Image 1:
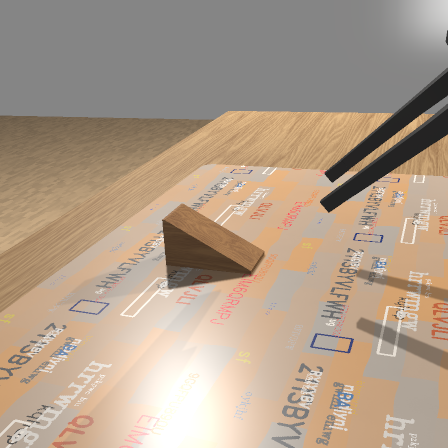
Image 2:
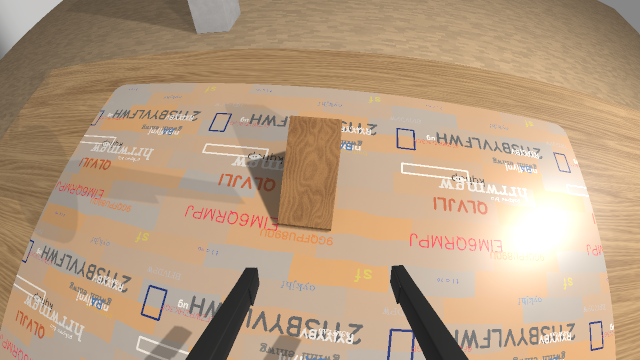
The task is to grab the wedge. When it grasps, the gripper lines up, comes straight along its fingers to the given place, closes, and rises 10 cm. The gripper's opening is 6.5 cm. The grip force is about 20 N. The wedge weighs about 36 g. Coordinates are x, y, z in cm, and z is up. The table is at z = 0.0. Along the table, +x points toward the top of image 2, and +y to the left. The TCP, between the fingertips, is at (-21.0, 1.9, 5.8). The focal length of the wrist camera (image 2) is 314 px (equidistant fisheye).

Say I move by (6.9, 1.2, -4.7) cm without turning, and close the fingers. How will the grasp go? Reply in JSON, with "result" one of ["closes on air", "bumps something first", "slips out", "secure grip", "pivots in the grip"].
{"result": "secure grip"}
